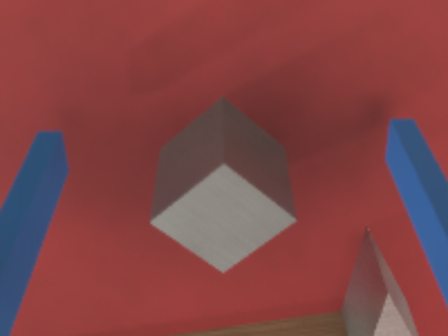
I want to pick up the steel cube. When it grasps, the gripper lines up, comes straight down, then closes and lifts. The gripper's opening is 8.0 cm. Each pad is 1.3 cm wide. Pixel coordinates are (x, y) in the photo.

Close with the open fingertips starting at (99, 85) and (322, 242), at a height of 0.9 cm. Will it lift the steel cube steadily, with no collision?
Yes.
